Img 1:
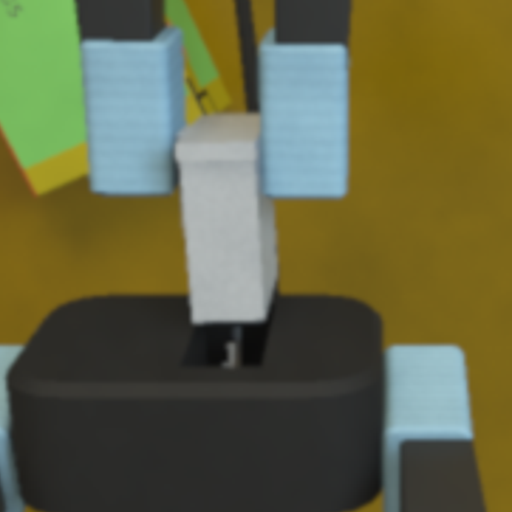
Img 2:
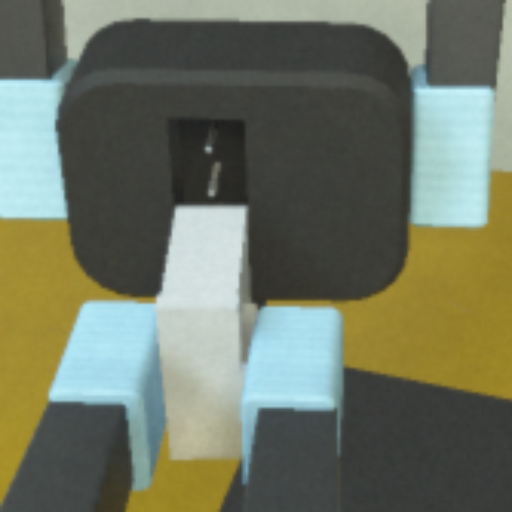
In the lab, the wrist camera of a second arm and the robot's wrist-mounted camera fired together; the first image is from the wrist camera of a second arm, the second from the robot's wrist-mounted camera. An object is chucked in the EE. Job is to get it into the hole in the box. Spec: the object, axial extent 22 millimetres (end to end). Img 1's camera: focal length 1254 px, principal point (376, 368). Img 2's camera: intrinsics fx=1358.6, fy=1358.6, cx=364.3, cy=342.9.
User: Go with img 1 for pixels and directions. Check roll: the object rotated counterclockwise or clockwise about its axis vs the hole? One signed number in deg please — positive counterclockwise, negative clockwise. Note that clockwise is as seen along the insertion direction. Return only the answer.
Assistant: 0
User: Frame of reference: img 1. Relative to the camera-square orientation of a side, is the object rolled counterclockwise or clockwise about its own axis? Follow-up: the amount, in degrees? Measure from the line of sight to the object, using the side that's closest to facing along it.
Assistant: 7 degrees clockwise
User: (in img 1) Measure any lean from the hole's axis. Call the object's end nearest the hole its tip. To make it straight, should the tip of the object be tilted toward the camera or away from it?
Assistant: The tip should be tilted 3° away from the camera.
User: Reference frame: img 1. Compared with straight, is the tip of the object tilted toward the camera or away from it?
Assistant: The tip is tilted 3° toward the camera.
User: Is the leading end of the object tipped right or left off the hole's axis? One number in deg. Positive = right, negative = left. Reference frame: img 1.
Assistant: 1
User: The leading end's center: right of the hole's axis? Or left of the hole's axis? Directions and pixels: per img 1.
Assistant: right
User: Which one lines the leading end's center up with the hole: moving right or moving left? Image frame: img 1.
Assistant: left
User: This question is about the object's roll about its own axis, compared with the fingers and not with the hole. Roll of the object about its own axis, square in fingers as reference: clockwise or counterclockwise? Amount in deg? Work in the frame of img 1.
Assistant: 0 degrees
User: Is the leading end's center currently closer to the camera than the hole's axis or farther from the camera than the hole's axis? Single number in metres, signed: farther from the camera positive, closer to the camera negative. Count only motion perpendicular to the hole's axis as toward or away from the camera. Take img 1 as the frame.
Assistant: 0.0107
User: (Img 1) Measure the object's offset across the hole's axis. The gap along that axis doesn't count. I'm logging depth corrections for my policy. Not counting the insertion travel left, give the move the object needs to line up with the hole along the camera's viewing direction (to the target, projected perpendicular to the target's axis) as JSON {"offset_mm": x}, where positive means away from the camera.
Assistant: {"offset_mm": -10.7}
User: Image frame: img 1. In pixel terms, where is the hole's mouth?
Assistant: (230, 332)
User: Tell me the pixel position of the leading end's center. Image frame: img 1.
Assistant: (238, 298)
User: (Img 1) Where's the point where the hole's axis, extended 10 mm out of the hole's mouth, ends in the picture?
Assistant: (227, 252)
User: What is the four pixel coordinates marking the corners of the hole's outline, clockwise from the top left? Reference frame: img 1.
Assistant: (204, 303), (276, 303), (261, 367), (179, 367)
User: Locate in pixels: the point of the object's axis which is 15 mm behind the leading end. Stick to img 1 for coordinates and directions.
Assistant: (229, 181)
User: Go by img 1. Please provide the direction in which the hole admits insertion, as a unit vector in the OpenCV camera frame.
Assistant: [0.00, 0.93, 0.38]
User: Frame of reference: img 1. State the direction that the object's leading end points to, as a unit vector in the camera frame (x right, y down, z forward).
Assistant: [0.03, 0.94, 0.34]
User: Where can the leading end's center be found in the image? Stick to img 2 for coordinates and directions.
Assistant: (216, 276)
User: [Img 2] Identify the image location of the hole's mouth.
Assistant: (210, 199)
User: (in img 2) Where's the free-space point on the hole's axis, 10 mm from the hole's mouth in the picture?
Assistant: (201, 242)
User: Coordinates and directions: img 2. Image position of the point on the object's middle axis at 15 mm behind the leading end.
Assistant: (207, 350)
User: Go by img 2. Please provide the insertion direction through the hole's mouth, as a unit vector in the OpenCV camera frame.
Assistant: [0.01, -0.58, 0.81]
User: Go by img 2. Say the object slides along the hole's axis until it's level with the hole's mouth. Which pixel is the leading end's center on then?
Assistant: (216, 273)
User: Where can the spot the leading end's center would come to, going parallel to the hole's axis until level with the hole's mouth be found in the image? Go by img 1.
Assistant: (238, 303)
